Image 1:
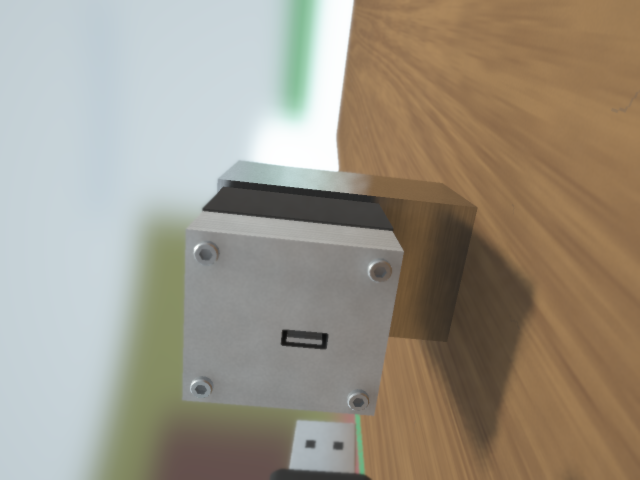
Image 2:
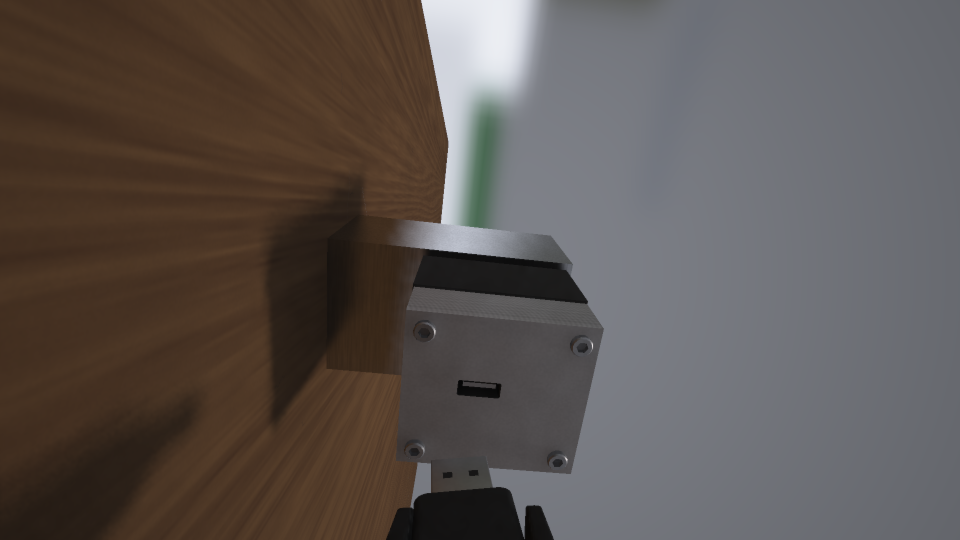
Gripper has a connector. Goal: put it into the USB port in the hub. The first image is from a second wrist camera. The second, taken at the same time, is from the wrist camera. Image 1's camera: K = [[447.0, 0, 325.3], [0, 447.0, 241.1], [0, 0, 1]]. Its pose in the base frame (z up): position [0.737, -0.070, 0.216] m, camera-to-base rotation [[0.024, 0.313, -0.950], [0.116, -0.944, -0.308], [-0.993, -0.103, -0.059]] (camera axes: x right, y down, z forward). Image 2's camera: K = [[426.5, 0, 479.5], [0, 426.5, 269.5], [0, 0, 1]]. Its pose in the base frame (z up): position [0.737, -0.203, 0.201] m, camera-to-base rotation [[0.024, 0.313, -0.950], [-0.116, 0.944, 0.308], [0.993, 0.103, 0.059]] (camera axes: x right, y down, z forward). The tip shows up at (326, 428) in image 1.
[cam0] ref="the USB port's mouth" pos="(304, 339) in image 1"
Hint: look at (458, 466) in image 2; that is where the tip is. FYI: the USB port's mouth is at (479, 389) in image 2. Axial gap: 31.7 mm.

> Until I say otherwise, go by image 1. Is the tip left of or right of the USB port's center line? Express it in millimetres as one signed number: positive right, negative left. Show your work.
Tip at (326, 428), USB port at (304, 339)
Gap along the axis ≈ 31.7 mm
Pushed straight in, it lands at (323, 345)
Its miss has a component of 18.8 px right
Scale that way ≈ 3.7 px/mm
Offset = 18.8 / 3.7 = 5.1 mm
So: +5.1

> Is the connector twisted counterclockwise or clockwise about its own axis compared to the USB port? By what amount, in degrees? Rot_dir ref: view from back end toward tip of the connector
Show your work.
Across its tip, its midline runs from (297, 427) to (355, 430)
Matched to the USB port, that would run from (297, 424) to (355, 432)
So it's rolled about 6° counterclockwise
So: 6° counterclockwise

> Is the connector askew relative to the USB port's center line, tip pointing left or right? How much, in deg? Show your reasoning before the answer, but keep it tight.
Tip at (326, 428)
10 mm back along its center line: (322, 473)
If it were straight, that would be at (327, 467)
The difference has a component of 5.0 px left
At about 5.46 px/mm, that's 5.0 / 5.46 = 0.9 mm
Its back end leans asin(0.9 / 10) = 5° that way, so its tip points right
So: 5° right

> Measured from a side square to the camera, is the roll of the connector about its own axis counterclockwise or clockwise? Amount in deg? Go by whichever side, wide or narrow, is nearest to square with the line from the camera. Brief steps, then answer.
Across its tip, its midline runs from (297, 427) to (355, 430)
Square to the camera, that would run from (297, 425) to (355, 431)
So it's rolled about 3° counterclockwise
So: 3° counterclockwise

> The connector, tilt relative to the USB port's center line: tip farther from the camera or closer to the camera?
closer

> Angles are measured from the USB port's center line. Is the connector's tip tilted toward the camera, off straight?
Yes.

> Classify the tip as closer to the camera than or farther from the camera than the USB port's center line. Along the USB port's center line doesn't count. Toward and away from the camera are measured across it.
farther
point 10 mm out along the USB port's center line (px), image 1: (303, 360)
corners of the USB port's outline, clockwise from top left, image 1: (282, 329), (328, 333), (326, 349), (280, 345)
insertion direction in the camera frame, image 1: [-0.02, -0.31, 0.95]
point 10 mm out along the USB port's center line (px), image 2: (479, 411)
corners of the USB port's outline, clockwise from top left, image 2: (458, 379), (501, 383), (499, 398), (456, 395)
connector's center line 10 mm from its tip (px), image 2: (462, 498)
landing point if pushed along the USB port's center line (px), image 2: (461, 383)
